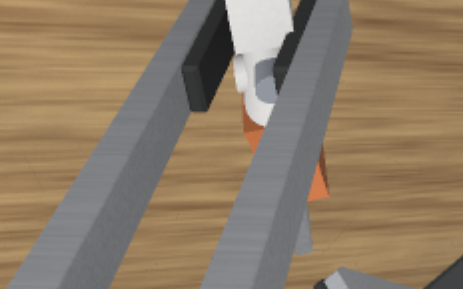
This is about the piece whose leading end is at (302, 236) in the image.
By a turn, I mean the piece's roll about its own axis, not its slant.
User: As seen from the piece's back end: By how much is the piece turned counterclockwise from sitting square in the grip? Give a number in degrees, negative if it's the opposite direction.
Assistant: 18
